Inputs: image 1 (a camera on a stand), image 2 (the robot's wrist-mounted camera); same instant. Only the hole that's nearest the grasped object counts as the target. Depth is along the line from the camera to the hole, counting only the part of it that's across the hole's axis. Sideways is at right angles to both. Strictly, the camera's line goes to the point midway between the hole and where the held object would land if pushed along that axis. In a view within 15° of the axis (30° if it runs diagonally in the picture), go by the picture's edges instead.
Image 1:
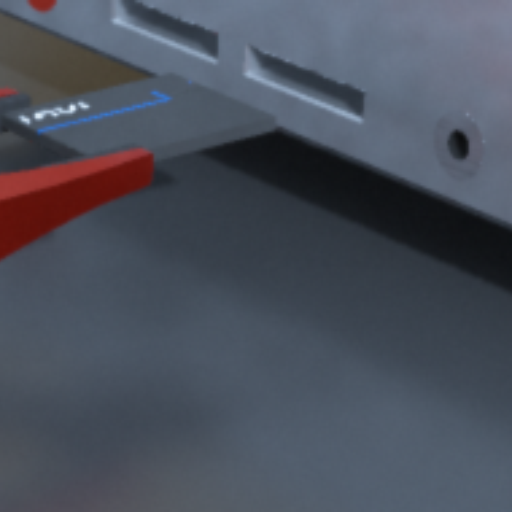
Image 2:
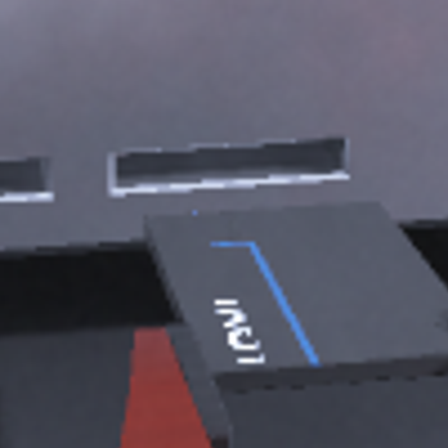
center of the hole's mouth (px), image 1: (302, 82)
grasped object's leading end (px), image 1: (223, 100)
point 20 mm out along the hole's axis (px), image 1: (199, 108)
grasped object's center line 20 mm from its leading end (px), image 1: (116, 127)
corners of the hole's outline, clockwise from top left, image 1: (247, 47), (362, 93), (360, 119), (245, 72)
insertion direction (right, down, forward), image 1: [0.85, -0.28, 0.45]
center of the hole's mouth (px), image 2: (230, 165)
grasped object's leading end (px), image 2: (261, 217)
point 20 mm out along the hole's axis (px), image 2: (272, 238)
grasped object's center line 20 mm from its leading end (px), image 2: (312, 306)
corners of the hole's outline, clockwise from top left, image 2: (113, 155), (345, 140), (344, 174), (114, 190)
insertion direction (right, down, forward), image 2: [-0.09, -0.23, 0.97]
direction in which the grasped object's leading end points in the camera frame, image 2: [-0.09, -0.23, 0.97]
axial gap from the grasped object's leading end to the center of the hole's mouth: 15 mm
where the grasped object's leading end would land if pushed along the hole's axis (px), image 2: (230, 163)
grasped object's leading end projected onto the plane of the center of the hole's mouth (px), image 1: (302, 80)
